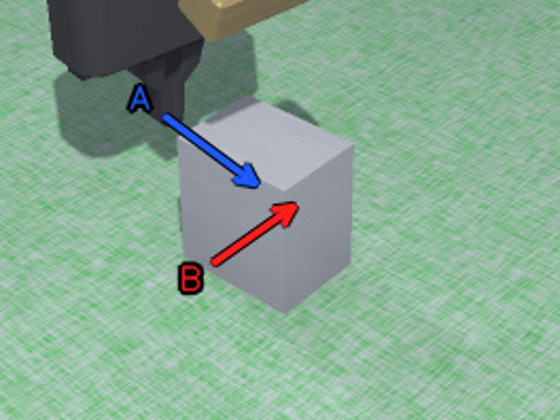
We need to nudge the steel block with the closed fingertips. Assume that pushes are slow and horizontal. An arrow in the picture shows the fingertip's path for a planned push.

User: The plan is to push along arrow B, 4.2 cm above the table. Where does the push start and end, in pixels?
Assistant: From (214, 262) to (293, 206)

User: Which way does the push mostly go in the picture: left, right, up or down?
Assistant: right

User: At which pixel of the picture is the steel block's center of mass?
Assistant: (265, 202)

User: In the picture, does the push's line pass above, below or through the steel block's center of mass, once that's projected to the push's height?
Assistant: Below it

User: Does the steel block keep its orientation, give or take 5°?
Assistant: No
